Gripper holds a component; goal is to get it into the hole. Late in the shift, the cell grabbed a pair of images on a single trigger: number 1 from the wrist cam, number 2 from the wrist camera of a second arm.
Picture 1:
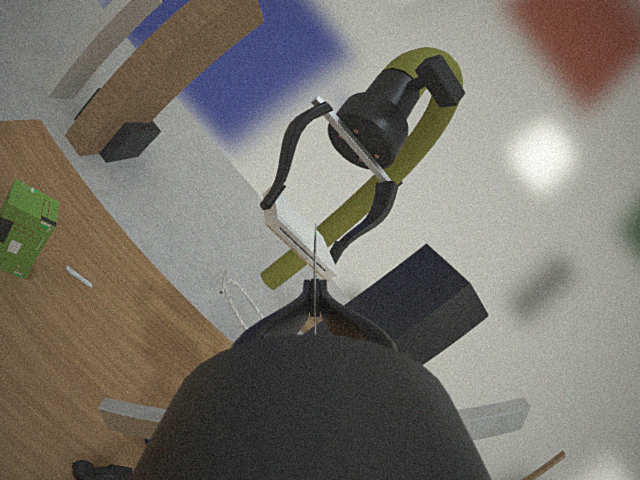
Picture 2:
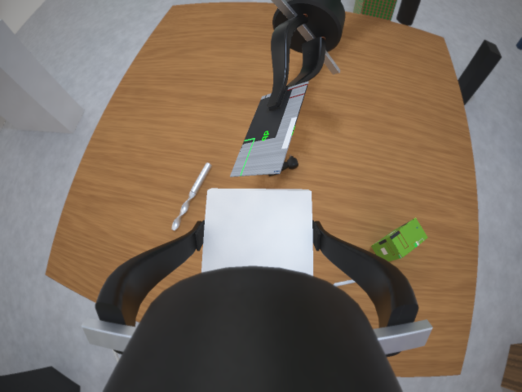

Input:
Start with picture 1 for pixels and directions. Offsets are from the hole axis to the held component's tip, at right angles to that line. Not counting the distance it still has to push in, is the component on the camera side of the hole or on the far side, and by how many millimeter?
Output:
On the far side, 3 mm.

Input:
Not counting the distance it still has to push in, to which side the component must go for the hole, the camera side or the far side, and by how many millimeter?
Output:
To the camera side, 3 mm.

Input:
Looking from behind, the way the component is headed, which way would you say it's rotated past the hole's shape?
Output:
Clockwise.

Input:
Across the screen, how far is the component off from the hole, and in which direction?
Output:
7 mm to the right

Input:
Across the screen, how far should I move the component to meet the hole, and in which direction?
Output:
7 mm to the left

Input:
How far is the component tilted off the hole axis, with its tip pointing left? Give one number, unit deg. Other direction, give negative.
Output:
-6

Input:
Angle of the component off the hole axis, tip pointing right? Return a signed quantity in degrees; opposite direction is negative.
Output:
6

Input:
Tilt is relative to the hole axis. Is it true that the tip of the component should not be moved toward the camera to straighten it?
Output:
No
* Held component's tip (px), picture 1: (315, 257)
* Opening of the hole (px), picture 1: (303, 250)
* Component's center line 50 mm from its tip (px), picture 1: (315, 280)
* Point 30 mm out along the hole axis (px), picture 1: (309, 270)
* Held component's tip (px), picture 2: (252, 175)
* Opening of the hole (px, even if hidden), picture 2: (260, 190)
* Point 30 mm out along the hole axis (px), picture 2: (261, 154)
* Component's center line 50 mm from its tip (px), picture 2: (272, 121)
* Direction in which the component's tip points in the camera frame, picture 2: [-0.31, 0.91, -0.28]
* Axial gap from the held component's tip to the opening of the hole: 10 mm
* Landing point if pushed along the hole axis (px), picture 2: (251, 188)
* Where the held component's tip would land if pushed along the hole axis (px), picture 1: (313, 251)

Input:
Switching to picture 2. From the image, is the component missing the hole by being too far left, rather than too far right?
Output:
Yes

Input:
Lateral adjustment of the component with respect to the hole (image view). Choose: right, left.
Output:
Right

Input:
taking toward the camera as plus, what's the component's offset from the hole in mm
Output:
+5 mm

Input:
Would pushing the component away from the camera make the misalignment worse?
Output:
No
